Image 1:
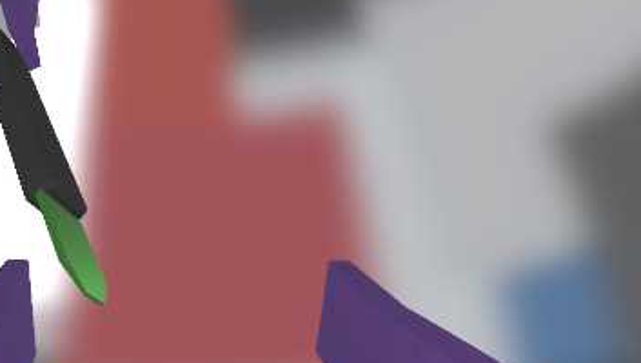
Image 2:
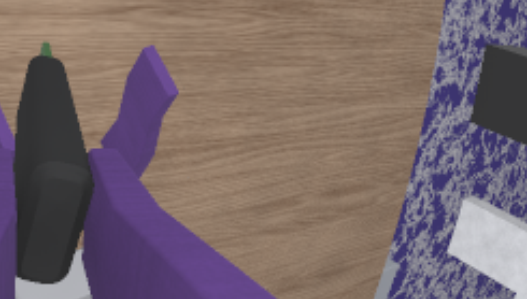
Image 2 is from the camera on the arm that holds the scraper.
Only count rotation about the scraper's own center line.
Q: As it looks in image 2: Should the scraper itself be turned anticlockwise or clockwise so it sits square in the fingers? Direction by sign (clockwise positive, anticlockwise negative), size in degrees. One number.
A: -12
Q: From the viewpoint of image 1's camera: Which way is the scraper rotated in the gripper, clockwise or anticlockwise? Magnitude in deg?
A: Anticlockwise, 12 degrees
